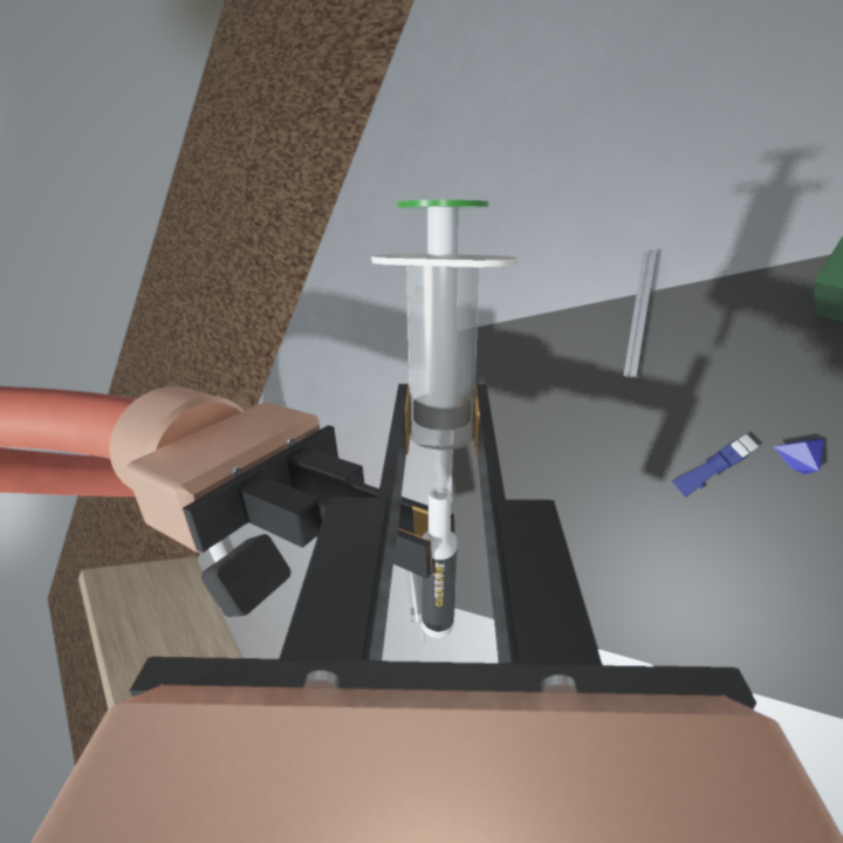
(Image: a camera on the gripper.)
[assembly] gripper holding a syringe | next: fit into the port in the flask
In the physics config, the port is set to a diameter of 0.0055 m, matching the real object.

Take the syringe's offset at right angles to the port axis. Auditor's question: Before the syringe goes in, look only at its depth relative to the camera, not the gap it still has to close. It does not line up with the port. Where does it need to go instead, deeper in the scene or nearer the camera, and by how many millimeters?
Deeper in the scene, 6.2 mm
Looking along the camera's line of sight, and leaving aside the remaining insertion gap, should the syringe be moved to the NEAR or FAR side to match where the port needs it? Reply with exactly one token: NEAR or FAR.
FAR
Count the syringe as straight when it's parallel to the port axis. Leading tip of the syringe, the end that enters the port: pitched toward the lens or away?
Toward the lens
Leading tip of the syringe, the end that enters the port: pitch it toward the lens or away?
Away
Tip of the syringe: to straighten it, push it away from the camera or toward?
Away
